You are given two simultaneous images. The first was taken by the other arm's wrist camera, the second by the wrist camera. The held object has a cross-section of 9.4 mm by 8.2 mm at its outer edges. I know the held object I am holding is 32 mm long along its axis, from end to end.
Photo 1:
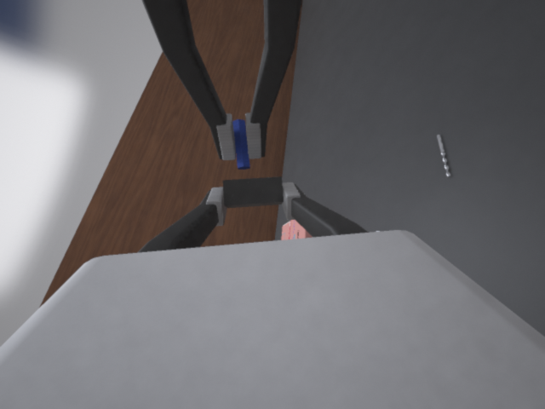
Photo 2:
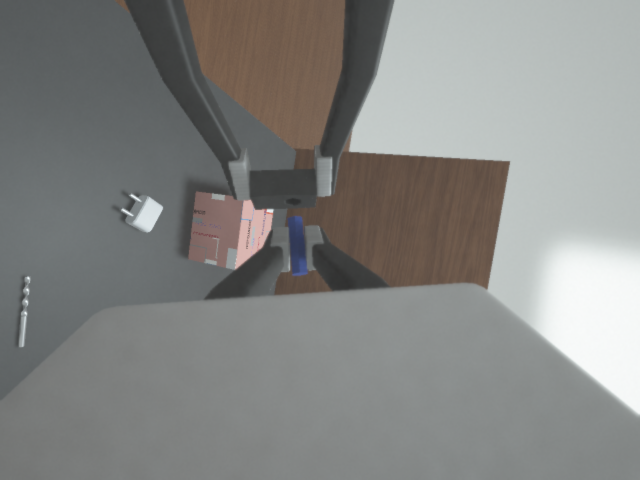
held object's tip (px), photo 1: [244, 168]
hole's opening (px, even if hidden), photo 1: [245, 181]
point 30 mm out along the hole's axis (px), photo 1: [242, 137]
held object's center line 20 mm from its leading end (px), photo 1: [240, 139]
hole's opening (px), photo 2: [293, 202]
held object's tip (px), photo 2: [294, 218]
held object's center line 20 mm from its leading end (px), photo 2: [298, 252]
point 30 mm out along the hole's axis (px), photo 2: [295, 252]
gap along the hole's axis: 9.6 mm
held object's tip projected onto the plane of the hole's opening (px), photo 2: [294, 203]
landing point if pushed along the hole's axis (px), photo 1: [244, 182]
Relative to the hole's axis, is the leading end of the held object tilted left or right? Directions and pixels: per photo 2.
left
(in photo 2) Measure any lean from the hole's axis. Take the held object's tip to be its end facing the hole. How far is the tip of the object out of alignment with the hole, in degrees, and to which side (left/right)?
2 degrees, left
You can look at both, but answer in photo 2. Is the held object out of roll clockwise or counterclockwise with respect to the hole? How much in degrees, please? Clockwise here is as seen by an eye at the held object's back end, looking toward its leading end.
Can't tell exactly from this view: somewhere between 20 degrees clockwise and 9 degrees counterclockwise. I'd look again from closer, or from another side.
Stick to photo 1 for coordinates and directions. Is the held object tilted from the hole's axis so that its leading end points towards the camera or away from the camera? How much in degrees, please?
0 degrees
